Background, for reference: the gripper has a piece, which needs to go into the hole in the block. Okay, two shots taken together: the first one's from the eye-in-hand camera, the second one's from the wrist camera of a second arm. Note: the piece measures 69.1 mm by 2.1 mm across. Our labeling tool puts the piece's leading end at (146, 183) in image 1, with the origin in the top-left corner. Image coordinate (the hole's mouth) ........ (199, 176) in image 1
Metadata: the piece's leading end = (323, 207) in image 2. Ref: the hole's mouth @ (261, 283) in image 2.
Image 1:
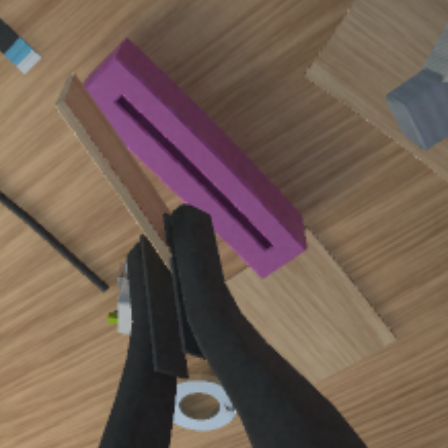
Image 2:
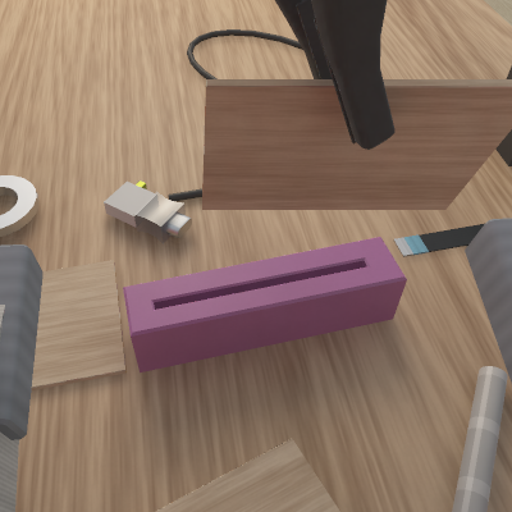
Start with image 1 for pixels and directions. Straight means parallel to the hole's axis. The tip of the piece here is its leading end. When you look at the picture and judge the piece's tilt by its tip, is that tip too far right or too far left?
The tip is too far left.
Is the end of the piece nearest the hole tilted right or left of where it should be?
left
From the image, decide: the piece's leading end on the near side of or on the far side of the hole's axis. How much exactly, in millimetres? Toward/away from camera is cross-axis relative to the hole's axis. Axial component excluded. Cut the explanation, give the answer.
near side, 9.6 mm
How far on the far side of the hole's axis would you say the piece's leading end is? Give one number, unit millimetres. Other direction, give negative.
-9.6
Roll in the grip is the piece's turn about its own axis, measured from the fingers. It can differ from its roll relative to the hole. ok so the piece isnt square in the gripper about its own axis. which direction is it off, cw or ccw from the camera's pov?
cw
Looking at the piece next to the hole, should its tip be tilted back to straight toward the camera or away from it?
Its tip should be tilted back toward the camera.
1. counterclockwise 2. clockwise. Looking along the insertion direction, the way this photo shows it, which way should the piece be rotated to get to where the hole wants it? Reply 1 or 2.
1
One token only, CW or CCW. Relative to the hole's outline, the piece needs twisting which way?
CCW
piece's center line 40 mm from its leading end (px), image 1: (162, 238)
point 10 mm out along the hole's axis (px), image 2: (263, 262)
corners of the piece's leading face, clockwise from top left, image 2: (204, 203), (440, 204), (442, 210), (204, 210)
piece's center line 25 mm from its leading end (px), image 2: (345, 154)
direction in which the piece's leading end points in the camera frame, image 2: [0.00, 0.43, 0.90]
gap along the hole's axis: 28.0 mm
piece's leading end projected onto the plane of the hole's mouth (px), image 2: (313, 270)
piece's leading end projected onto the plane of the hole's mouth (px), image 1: (158, 140)
